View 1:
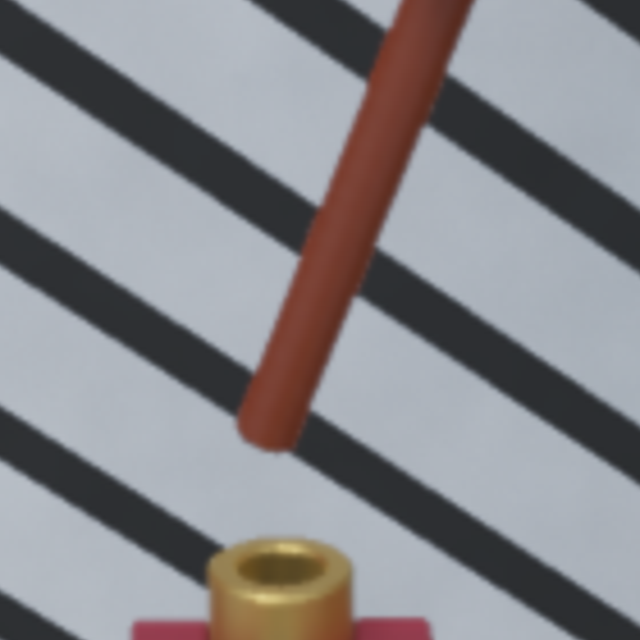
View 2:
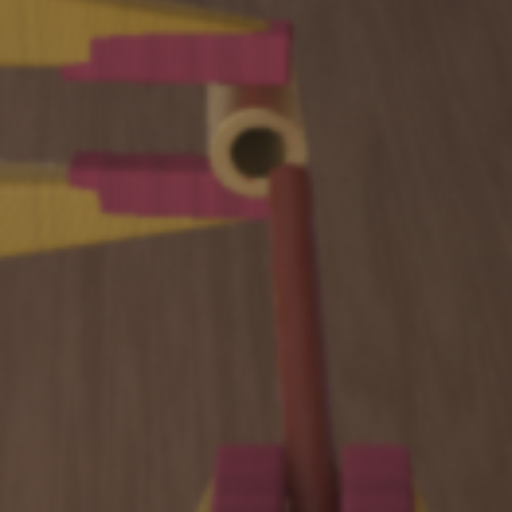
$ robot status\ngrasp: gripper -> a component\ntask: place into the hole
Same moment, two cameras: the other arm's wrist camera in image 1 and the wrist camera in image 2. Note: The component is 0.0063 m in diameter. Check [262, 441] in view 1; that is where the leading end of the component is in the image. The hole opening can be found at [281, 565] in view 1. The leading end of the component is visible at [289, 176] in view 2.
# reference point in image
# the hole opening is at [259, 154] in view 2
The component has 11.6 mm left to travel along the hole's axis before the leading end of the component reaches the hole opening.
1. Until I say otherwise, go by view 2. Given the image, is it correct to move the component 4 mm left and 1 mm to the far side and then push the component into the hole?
Not yet. Swing the component's tail end 3° right and 20° to the near side, pivoting on its tip. Then make that move, and guide it straight in.
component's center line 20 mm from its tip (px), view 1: [336, 255]
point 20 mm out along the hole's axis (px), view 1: [280, 372]
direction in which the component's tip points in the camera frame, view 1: [-0.35, 0.86, 0.36]
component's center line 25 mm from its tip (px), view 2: [299, 313]
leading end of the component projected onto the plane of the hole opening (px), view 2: [284, 143]
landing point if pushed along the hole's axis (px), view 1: [263, 549]

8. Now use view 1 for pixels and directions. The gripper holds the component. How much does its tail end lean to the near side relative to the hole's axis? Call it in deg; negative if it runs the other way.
0
